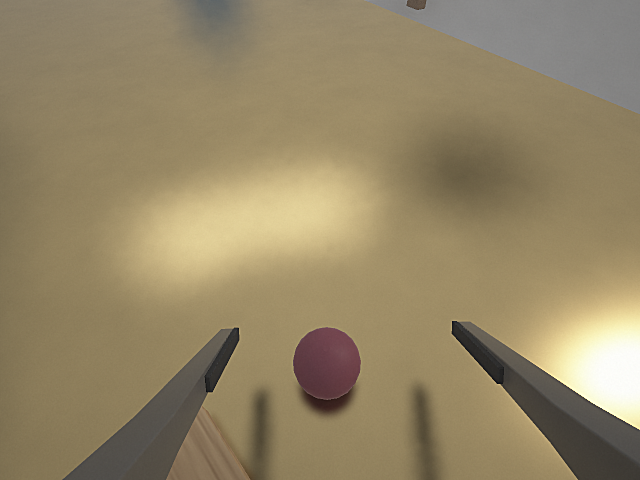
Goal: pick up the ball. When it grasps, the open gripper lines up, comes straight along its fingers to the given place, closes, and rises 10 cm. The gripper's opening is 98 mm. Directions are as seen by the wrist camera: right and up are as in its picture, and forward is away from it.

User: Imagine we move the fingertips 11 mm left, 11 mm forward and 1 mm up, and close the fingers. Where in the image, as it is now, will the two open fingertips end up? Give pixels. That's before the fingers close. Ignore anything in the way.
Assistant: (222, 326) and (420, 320)

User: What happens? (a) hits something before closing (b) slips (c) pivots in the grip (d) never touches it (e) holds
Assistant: d

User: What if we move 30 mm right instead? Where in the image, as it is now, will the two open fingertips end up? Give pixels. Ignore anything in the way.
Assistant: (303, 333) and (515, 327)

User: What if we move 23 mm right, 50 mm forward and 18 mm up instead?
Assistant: (297, 280) and (456, 275)

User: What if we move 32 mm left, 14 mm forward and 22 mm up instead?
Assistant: (182, 281) and (376, 275)

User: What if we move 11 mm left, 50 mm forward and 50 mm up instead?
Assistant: (241, 228) and (400, 223)

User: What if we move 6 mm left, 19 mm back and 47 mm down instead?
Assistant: (213, 462) and (455, 455)

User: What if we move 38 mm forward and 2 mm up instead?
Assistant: (255, 311) and (425, 306)
